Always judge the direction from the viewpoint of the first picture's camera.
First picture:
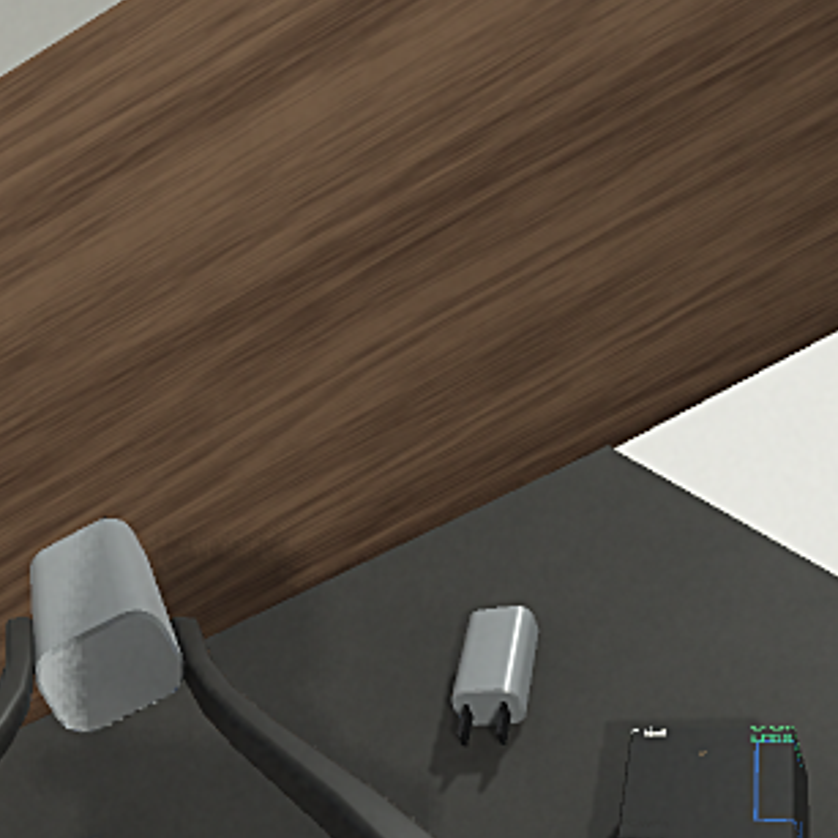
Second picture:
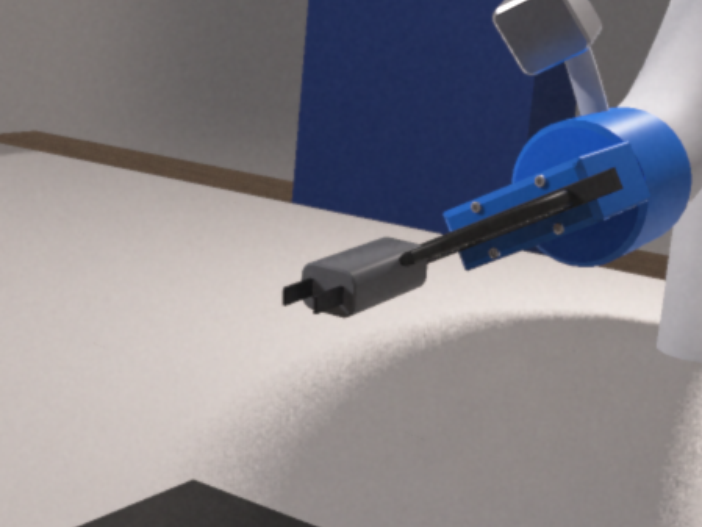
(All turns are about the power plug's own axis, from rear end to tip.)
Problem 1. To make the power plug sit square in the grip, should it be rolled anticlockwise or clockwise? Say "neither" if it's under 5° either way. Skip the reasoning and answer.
Clockwise
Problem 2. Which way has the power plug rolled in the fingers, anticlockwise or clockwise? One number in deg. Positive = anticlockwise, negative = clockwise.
29.5
